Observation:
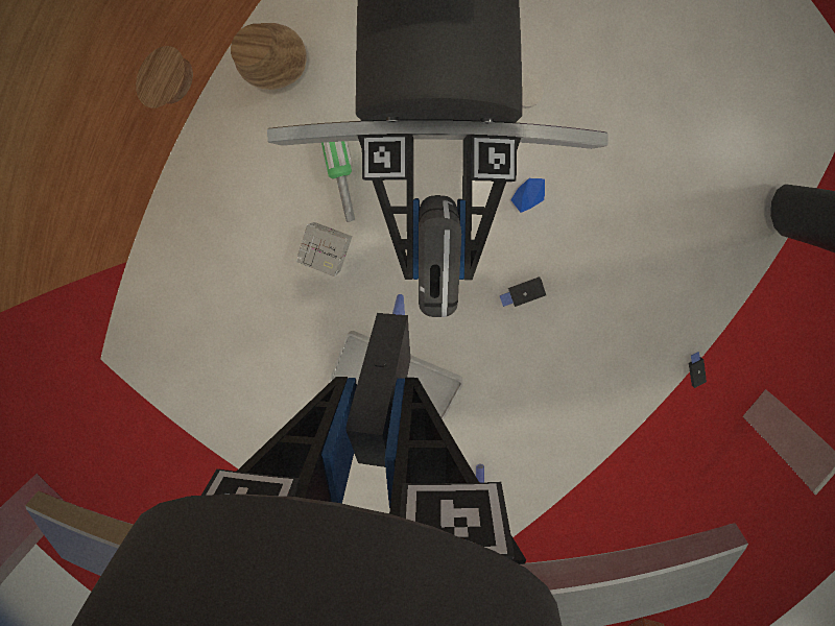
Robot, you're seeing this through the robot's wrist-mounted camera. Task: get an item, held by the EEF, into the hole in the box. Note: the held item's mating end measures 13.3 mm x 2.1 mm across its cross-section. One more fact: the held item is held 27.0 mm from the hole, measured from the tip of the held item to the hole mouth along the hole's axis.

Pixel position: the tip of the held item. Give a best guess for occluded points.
(401, 308)
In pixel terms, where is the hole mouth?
(435, 281)
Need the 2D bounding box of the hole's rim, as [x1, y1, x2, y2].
[429, 264, 440, 298]
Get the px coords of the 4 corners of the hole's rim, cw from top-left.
(430, 264), (440, 264), (439, 298), (429, 298)
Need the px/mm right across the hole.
2.7
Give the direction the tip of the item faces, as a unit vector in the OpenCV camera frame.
[0.14, -0.72, 0.67]
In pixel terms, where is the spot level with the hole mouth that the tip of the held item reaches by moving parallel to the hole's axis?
(405, 266)
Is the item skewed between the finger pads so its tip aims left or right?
right
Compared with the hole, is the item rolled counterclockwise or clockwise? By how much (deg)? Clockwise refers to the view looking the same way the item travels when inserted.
0°
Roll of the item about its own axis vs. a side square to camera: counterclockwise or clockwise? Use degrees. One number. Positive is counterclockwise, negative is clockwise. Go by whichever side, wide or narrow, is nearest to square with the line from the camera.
12
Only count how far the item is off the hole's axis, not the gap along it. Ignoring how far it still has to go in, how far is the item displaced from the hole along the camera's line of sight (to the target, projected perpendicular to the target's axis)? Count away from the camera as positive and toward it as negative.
-6 mm
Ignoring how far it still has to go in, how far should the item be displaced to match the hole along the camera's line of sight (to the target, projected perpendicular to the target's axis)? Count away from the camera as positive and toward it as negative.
+6 mm
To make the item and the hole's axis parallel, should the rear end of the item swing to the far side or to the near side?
near side
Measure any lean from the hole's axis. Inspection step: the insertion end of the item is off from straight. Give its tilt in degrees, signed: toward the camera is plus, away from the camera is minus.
11°
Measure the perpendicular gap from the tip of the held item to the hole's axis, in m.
0.013 m
